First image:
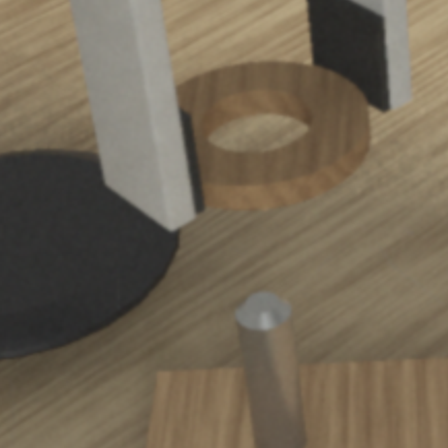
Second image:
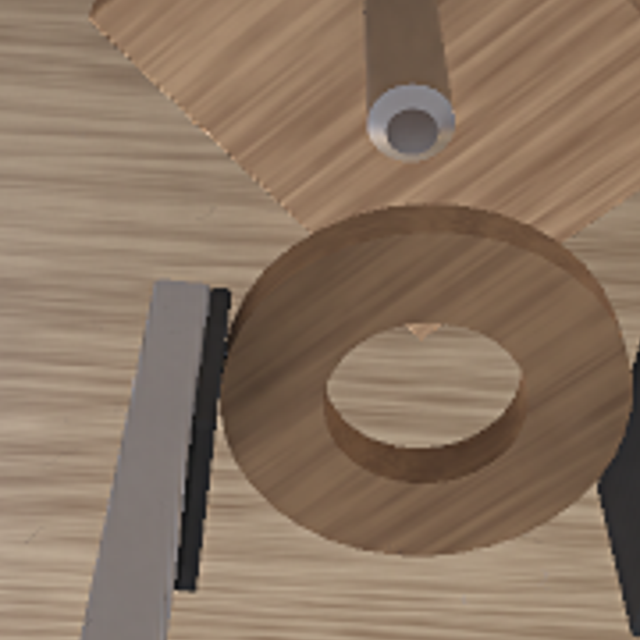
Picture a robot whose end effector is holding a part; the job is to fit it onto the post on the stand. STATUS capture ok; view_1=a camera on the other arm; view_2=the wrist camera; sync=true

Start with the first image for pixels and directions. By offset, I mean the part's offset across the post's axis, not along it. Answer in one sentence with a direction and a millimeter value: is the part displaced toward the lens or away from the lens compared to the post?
It is displaced 4.2 mm toward the lens.

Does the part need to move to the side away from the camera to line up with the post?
Yes
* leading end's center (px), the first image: [259, 145]
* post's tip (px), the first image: [262, 302]
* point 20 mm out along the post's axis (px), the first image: [249, 210]
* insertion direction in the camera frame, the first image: [0.06, 0.79, 0.61]
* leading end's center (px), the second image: [422, 371]
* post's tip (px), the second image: [412, 132]
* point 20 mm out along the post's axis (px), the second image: [421, 229]
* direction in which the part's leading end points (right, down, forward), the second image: [-0.01, -0.48, 0.88]
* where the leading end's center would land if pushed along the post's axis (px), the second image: [406, 172]
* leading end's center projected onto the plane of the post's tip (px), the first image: [281, 315]

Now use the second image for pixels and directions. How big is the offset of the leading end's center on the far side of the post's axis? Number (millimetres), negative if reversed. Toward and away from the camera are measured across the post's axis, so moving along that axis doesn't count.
5.0

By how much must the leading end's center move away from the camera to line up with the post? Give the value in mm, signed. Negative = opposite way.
-5.0
